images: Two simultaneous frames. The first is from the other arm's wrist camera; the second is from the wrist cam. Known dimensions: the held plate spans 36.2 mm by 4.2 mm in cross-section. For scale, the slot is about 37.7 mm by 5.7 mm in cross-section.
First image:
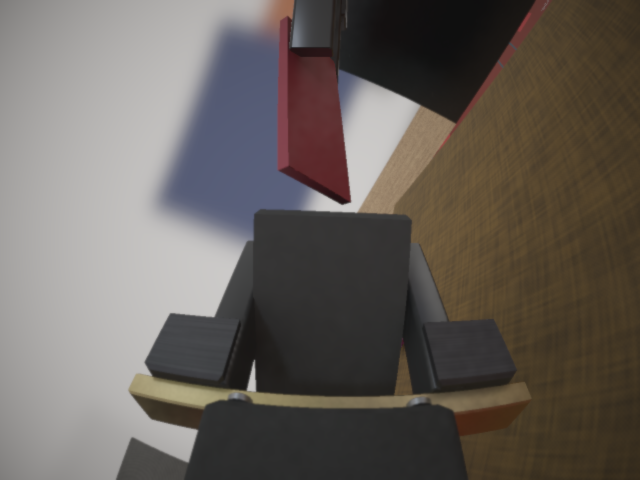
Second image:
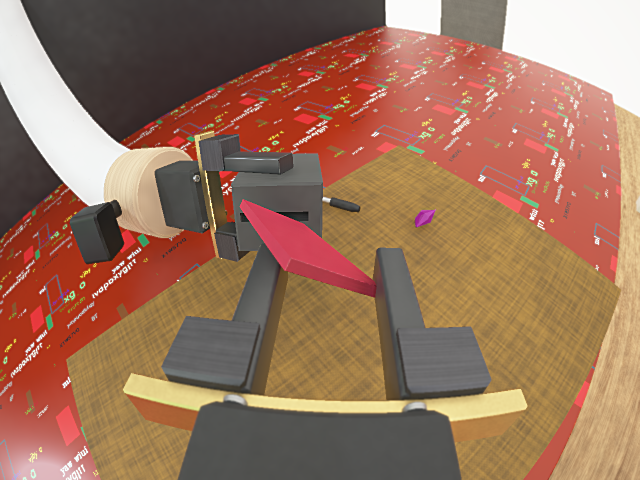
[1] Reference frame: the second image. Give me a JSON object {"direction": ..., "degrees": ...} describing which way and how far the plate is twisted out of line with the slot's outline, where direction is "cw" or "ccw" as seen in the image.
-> {"direction": "cw", "degrees": 29}

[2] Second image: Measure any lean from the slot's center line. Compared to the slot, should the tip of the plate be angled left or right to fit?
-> Right.

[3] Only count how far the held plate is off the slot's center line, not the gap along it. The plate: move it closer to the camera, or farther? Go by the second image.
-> Farther

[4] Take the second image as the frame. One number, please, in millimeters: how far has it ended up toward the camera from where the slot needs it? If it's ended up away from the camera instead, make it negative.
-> +4.2 mm

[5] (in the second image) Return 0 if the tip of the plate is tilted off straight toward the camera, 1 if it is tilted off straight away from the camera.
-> 1

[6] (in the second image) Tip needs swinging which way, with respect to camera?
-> Toward the camera.

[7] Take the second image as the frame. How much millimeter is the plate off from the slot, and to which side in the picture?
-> 1.0 mm to the left

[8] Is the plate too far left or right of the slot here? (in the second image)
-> left

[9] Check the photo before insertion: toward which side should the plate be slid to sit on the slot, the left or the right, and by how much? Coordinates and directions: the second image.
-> The right, 1.0 mm

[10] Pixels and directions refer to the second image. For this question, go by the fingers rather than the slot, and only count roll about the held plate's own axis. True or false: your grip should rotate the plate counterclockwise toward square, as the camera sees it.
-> True

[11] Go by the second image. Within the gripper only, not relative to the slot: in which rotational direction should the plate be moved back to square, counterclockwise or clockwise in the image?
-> Counterclockwise

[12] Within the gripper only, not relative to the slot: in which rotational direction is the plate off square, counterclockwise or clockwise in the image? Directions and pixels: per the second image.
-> Clockwise
